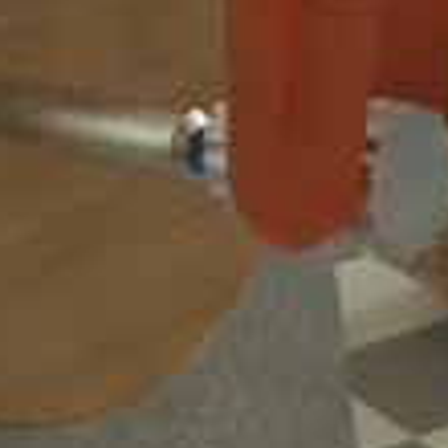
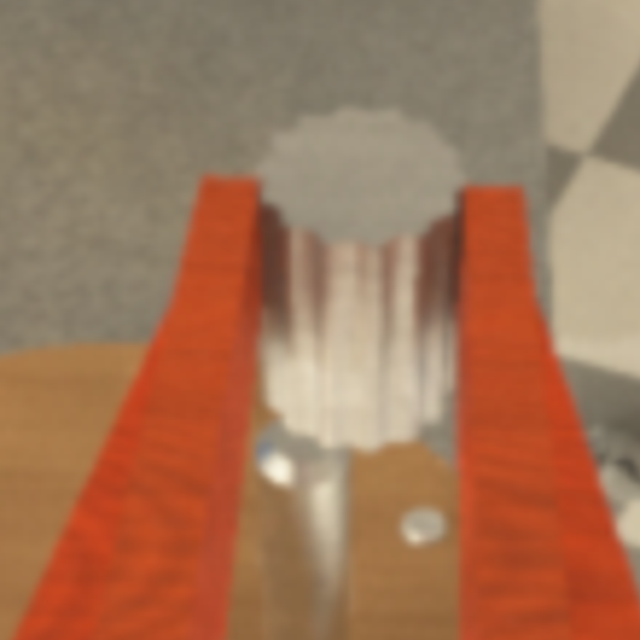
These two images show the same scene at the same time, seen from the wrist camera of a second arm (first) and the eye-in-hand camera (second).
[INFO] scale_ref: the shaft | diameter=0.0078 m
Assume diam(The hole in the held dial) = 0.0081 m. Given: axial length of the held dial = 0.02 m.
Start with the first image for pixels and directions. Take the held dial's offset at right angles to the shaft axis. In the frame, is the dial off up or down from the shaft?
up
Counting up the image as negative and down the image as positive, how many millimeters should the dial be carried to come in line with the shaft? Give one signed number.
+1.3 mm
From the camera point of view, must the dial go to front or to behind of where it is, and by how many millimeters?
To behind, 5.5 mm
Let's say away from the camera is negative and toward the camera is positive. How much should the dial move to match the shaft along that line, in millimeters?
-5.5 mm
